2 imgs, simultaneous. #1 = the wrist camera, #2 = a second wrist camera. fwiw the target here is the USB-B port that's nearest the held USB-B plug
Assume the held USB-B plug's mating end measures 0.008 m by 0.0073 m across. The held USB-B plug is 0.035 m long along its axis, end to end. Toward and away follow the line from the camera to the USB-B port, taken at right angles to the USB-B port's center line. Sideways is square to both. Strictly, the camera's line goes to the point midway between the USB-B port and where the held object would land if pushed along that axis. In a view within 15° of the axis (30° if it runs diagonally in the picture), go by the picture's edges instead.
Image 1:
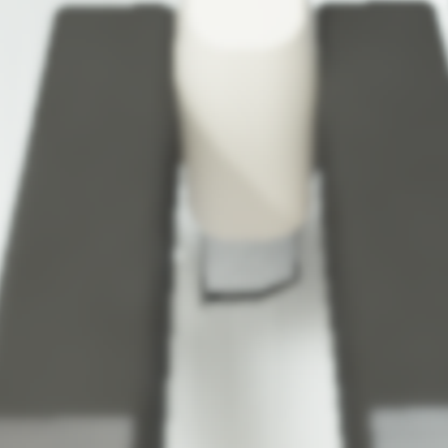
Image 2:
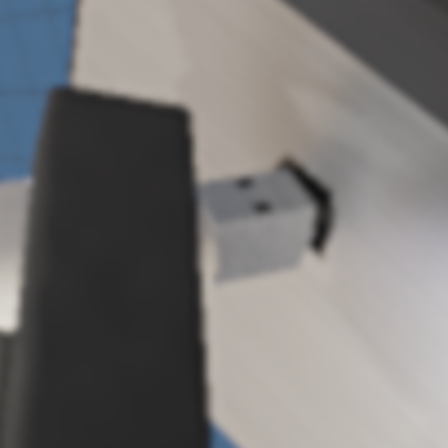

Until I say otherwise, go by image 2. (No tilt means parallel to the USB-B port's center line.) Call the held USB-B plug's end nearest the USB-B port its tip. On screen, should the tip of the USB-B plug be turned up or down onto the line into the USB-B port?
up

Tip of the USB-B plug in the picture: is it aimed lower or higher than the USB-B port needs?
lower

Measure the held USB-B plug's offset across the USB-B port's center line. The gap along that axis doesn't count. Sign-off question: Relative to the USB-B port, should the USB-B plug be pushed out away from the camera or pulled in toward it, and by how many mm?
Out away from the camera, 0.7 mm
